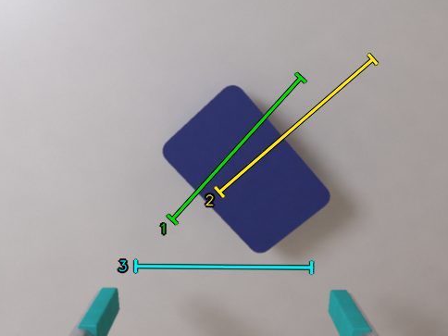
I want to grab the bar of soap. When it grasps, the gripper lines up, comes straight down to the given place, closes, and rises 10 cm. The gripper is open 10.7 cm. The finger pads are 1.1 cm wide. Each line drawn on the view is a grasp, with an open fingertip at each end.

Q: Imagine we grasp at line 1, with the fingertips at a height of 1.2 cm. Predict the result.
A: It's held firmly, and lifts cleanly.
